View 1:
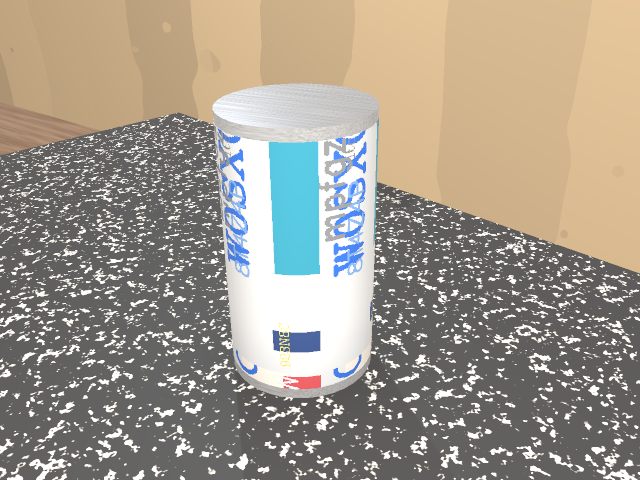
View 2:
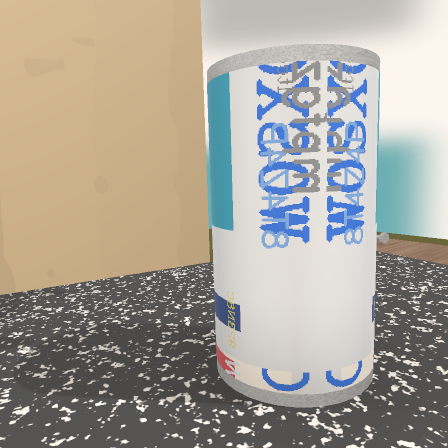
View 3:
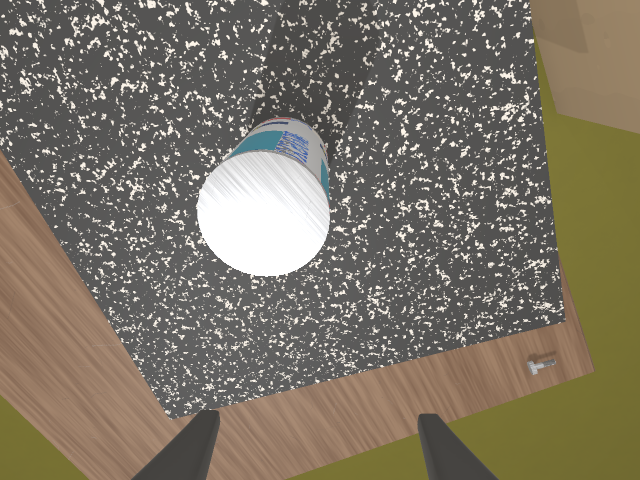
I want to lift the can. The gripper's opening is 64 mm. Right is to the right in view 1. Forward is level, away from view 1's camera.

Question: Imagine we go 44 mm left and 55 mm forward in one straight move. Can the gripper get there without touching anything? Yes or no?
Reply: Yes
